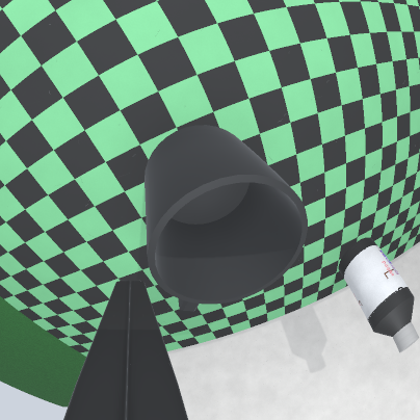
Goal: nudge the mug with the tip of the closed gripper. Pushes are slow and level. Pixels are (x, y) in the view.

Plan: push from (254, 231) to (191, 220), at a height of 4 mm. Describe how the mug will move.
It slides, and turns clockwise by about 35° (seen from above).

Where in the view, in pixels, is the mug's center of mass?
(208, 210)

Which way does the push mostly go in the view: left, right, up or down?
left
